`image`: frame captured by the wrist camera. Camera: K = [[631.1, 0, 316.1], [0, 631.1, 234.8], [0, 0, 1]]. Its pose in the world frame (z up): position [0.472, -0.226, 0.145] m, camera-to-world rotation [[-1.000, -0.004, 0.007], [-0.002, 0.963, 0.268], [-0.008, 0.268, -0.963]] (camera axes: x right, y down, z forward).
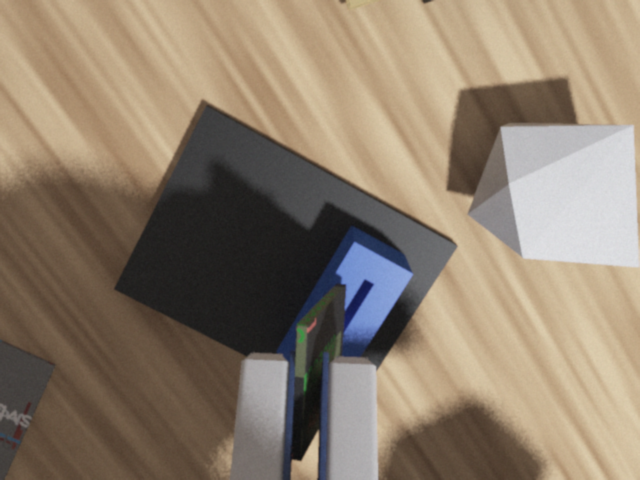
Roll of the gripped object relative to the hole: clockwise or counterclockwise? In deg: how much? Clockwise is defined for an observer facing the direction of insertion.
27 degrees counterclockwise
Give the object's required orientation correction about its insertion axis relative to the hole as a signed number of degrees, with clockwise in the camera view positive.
27°
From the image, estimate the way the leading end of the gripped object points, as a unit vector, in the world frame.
[-0.23, 0.12, -0.96]
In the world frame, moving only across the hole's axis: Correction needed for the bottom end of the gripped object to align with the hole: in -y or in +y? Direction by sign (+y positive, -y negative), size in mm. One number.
-1.2
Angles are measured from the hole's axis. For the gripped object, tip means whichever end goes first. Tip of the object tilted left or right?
Right
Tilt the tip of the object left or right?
Left
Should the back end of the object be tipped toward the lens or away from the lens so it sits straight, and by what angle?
Away from the lens, 8°
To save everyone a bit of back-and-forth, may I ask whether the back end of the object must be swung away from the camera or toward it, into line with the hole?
Away
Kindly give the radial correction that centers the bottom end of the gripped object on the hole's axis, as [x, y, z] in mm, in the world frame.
[-0.7, -1.2, 0.0]
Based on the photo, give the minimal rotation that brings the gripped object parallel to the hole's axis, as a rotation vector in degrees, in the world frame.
[-7, -14, 0]
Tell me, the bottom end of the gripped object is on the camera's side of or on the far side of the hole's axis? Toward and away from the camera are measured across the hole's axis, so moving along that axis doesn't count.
far side
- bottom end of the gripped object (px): [338, 337]
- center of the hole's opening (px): [341, 326]
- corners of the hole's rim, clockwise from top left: [364, 278], [374, 284], [319, 373], [309, 368]
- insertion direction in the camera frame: [0.01, -0.27, 0.96]
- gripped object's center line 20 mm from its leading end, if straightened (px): [341, 383]
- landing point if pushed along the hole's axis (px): [338, 331]
